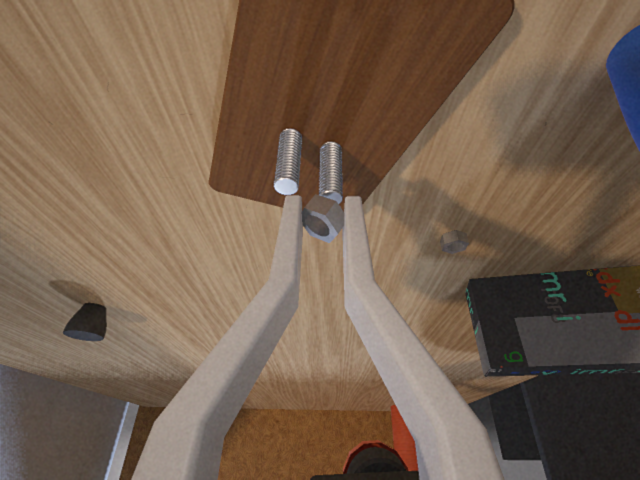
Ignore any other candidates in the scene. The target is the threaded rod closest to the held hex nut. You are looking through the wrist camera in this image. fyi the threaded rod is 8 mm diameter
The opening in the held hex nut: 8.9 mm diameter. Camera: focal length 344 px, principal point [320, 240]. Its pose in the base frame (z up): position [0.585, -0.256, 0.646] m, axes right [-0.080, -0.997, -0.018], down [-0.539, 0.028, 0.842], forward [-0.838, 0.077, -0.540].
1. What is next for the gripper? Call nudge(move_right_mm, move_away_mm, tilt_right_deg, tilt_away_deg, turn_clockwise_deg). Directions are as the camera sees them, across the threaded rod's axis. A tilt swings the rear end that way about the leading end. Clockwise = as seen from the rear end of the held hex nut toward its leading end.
nudge(0.8, 0.1, 30, 4, 0)
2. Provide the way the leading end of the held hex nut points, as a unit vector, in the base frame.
[-0.08, -0.50, -0.86]
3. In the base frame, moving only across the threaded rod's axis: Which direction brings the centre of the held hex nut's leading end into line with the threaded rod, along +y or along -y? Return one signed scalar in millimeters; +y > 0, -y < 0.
-0.8
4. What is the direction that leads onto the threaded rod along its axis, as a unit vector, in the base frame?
[0.00, 0.00, -1.00]
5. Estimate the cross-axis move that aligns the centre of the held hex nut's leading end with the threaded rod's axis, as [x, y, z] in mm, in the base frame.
[-0.1, -0.8, 0.0]
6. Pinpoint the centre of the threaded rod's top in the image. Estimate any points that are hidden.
[330, 198]
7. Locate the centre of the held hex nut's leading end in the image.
[328, 211]
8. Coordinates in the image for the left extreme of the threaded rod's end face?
[319, 198]
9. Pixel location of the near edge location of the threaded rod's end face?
[330, 191]
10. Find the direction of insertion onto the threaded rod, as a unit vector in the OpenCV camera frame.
[0.02, -0.84, 0.54]
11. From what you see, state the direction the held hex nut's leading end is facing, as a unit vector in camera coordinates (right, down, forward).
[0.52, -0.70, 0.50]
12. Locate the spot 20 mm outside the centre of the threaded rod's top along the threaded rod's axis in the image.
[330, 251]
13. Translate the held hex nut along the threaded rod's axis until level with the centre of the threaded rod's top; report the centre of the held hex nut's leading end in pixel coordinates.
[328, 198]
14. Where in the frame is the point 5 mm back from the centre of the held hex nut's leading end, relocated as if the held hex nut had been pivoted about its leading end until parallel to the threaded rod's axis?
[328, 224]
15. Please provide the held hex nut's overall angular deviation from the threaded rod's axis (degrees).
30°
